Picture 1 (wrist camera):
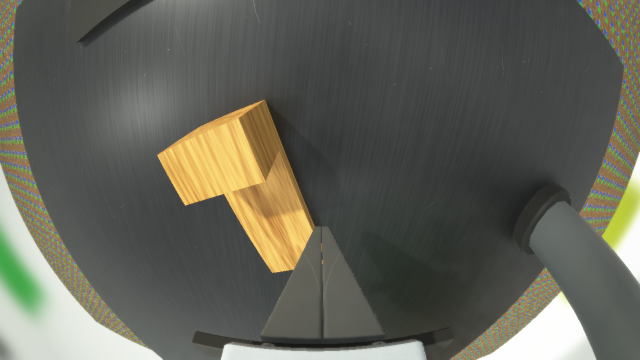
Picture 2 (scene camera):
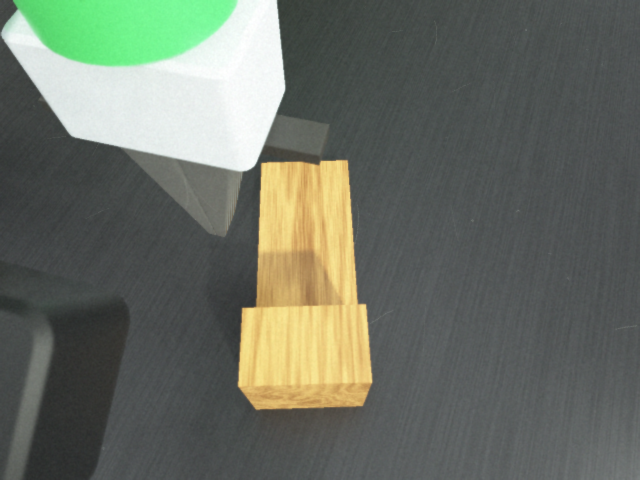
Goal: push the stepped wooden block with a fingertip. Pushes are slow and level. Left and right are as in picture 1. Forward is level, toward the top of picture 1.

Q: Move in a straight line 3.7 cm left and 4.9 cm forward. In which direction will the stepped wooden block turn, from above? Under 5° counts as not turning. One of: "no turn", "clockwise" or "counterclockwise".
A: counterclockwise

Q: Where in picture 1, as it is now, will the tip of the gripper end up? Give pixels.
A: [243, 152]
